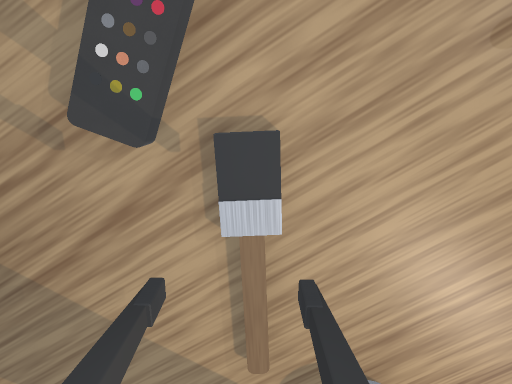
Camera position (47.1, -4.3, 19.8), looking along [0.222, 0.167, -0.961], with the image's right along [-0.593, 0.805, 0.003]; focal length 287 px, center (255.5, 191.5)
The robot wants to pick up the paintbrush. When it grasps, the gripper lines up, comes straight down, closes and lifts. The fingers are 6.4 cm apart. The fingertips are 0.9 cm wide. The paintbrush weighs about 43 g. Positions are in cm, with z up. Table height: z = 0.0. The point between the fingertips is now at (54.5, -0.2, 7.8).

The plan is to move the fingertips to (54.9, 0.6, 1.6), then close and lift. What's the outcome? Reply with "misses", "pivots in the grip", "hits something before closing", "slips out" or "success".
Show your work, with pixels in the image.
Open fingertips: (199, 245) and (290, 246)
Their height above the table: 1.6 cm
Way in: clear.
Between the pads: nothing. They close 0.4 cm short of it.
Answer: misses
